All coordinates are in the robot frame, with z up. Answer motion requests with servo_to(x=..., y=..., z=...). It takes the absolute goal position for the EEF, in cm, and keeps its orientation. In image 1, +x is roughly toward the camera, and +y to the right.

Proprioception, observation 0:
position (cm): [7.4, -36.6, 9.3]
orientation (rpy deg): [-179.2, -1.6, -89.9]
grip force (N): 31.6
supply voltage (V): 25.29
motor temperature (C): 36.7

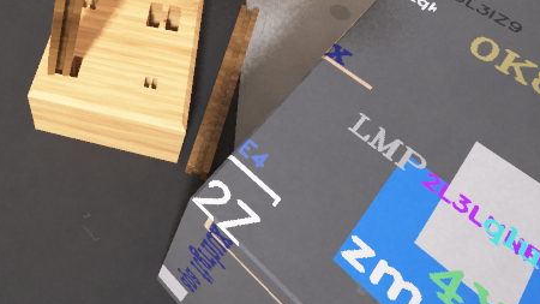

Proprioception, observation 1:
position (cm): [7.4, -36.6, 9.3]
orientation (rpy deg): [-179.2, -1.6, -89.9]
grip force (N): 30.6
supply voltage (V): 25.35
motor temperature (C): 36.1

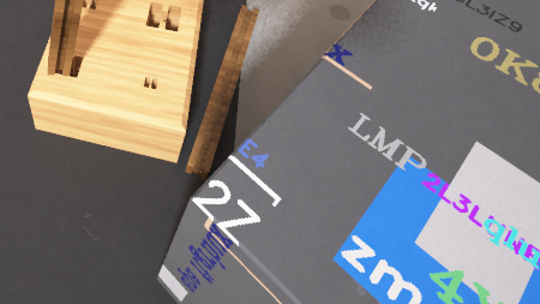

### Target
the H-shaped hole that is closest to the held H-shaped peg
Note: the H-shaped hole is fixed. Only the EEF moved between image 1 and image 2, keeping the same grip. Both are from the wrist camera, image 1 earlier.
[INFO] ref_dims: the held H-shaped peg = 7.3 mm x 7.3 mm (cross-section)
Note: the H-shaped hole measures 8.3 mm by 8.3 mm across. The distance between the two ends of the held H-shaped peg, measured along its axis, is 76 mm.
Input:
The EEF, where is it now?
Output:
[7.4, -36.6, 9.3]
